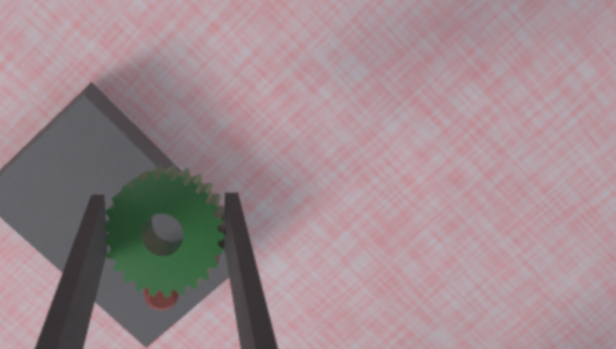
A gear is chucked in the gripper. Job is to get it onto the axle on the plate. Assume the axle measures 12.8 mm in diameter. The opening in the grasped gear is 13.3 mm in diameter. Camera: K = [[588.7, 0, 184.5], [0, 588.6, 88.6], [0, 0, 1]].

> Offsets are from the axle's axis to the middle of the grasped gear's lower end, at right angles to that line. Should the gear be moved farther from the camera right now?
Yes

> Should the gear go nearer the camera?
No

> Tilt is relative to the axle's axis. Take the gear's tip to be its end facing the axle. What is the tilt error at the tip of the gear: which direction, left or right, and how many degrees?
Right, 9°

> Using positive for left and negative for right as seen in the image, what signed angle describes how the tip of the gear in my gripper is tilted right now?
-9°

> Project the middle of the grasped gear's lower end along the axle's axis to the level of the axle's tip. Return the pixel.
(171, 213)

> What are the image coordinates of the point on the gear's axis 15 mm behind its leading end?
(163, 233)

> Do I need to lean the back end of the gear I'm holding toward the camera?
No.

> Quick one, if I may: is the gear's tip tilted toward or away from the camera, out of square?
Away

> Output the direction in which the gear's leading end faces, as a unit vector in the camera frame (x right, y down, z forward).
[0.14, -0.01, 0.99]

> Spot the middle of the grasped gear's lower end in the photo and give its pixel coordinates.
(171, 222)

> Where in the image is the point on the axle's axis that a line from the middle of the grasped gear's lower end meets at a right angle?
(161, 309)

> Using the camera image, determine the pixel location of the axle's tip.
(161, 297)

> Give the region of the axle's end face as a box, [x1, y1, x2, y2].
[149, 287, 173, 308]
